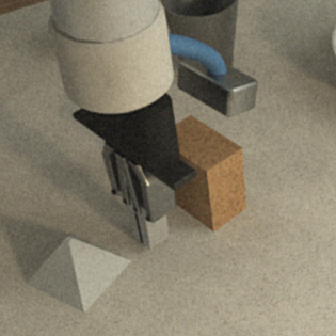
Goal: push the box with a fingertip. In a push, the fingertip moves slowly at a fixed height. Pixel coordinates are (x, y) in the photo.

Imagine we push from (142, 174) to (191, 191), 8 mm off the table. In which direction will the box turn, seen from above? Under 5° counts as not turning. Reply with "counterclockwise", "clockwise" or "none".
none
